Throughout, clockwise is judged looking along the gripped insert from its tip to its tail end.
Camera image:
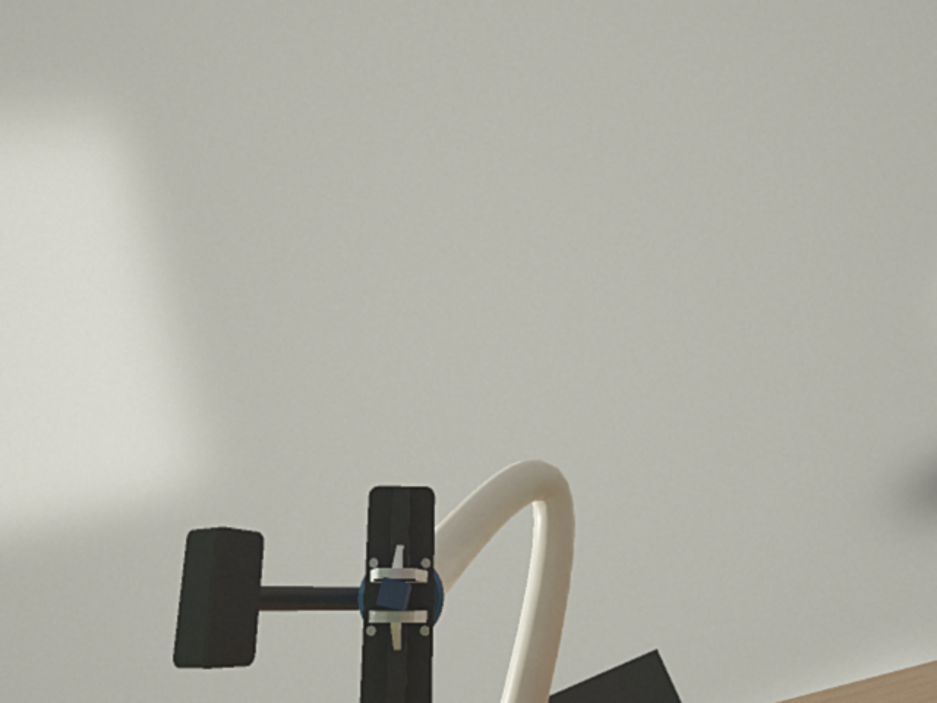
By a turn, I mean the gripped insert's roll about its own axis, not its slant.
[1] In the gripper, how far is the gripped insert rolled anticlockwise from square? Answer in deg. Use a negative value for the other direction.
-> -13
